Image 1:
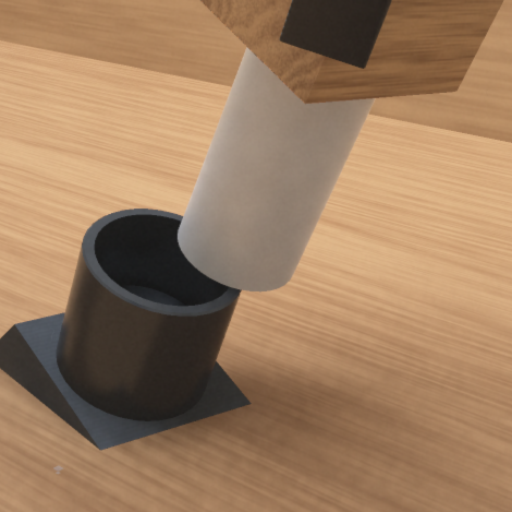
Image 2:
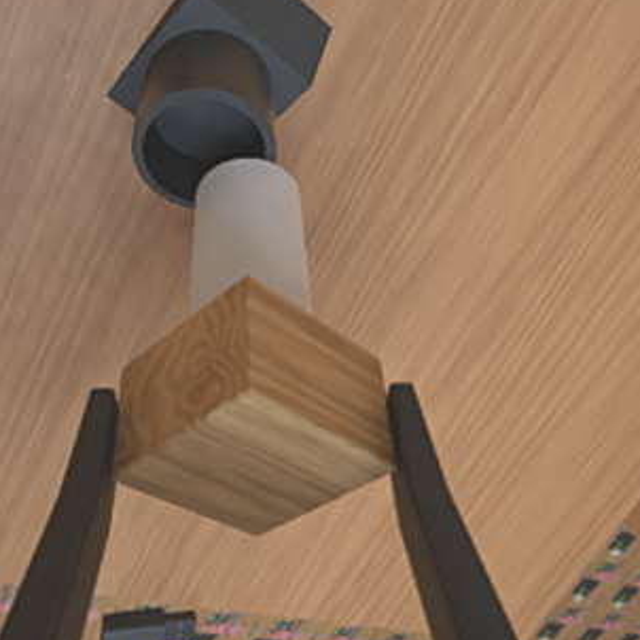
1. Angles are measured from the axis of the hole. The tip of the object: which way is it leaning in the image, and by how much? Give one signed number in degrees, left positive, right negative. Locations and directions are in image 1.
3°
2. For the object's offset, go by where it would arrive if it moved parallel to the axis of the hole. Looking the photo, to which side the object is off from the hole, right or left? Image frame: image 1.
Right
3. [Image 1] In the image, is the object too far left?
No
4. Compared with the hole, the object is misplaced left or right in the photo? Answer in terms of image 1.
Right
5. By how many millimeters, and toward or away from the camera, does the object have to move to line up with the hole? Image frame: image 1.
9 mm toward the camera.
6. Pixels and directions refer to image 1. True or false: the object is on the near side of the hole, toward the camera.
False
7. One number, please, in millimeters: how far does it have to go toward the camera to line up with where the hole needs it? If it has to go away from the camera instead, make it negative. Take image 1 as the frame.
+9 mm
